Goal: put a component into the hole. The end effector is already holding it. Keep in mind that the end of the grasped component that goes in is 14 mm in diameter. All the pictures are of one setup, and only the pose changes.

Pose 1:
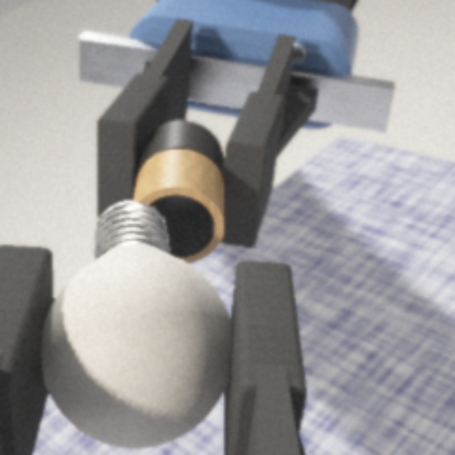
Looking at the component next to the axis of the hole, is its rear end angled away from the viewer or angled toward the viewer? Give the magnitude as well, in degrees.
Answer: 0 degrees
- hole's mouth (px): (176, 227)
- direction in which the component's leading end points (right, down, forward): [-0.14, -0.52, 0.84]

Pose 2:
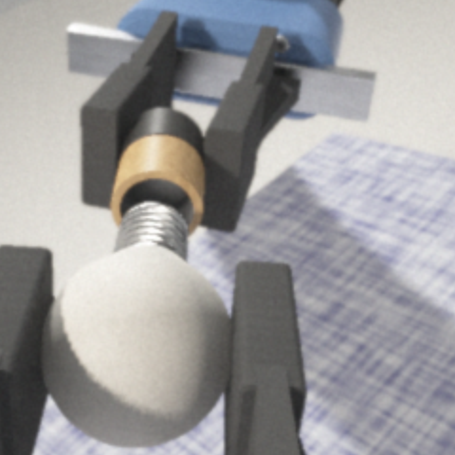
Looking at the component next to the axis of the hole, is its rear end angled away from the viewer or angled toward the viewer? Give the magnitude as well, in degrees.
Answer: 0 degrees
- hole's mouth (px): (156, 210)
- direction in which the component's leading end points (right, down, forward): [0.00, -0.50, 0.87]
